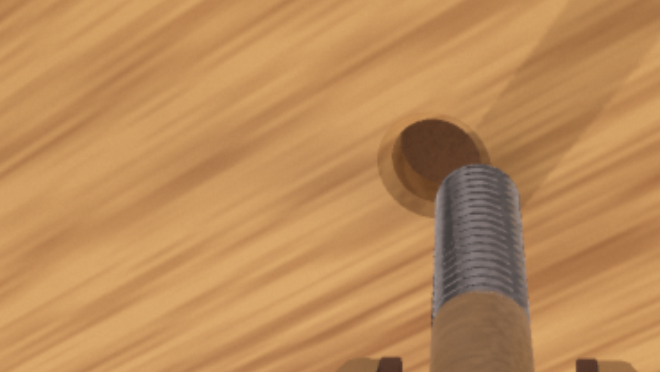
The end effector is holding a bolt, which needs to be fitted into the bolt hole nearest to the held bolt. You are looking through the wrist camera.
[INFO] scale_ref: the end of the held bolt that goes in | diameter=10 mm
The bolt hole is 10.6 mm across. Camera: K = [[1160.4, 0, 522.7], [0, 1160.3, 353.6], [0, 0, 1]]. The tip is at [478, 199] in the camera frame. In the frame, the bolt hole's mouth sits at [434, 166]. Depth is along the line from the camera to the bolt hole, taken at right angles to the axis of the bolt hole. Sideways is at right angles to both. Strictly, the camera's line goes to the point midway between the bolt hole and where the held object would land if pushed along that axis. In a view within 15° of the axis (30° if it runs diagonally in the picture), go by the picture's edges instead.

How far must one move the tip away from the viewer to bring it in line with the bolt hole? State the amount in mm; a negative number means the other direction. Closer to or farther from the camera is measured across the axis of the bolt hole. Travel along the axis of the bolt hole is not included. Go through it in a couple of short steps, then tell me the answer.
Tip at [478, 199], bolt hole at [434, 166]
Gap along the axis ≈ 0.9 mm
Pushed straight in, it lands at [479, 196]
Its miss has a component of 10.2 px away from the viewer
Scale that way ≈ 7.68 px/mm
Offset = 10.2 / 7.68 = 1.3 mm
Answer: -1.3
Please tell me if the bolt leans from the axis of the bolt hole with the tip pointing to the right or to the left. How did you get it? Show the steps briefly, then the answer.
Tip at [478, 199]
30 mm back along its center line: [481, 345]
If it were straight, that would be at [428, 338]
The difference has a component of 51.8 px to the right
At about 10.5 px/mm, that's 51.8 / 10.5 = 4.9 mm
Its back end leans asin(4.9 / 30) = 9° that way, so its tip points to the left
Answer: Left
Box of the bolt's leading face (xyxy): [436, 162, 518, 235]
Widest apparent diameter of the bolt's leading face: 82 px
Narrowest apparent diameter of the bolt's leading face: 73 px
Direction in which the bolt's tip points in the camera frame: [-0.04, -0.57, 0.82]
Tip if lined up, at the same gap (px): [432, 169]
